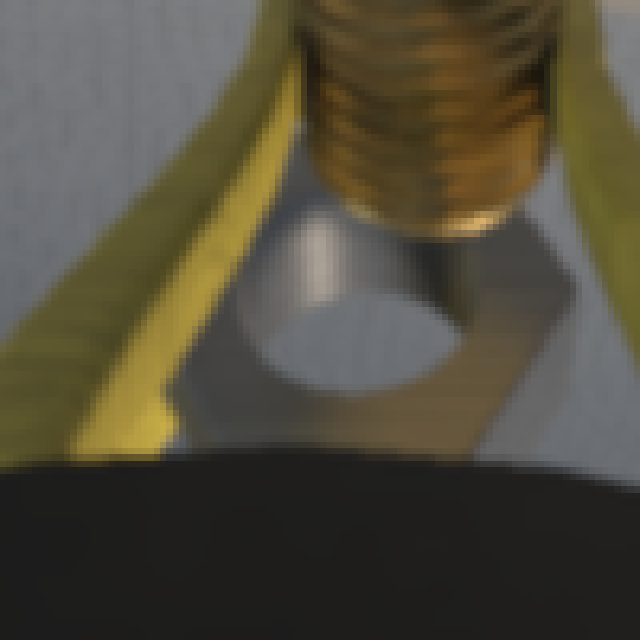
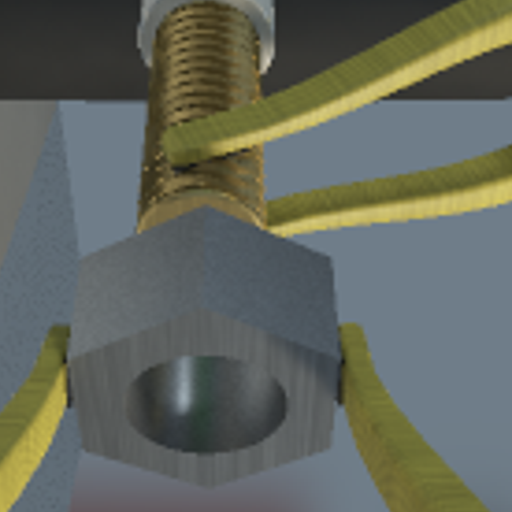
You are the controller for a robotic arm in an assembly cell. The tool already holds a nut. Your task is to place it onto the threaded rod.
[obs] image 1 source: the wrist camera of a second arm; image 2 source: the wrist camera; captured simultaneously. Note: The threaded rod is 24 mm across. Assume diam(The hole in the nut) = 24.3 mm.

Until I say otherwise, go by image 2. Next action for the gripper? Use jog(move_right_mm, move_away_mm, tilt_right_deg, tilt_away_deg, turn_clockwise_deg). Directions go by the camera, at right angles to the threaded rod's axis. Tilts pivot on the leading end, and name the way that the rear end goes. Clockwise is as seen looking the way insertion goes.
jog(-1.6, 7.5, 0, 0, 0)
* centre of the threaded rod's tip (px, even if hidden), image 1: (431, 133)
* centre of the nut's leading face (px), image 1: (358, 282)
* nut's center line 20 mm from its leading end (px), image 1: (365, 387)
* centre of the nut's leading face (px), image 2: (208, 304)
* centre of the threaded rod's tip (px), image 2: (200, 241)
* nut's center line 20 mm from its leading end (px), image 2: (206, 405)
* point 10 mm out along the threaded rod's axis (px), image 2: (199, 282)
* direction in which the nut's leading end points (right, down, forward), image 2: [-0.03, -0.72, 0.69]
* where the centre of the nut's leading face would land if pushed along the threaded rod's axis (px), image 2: (210, 211)
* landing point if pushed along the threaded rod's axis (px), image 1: (349, 148)
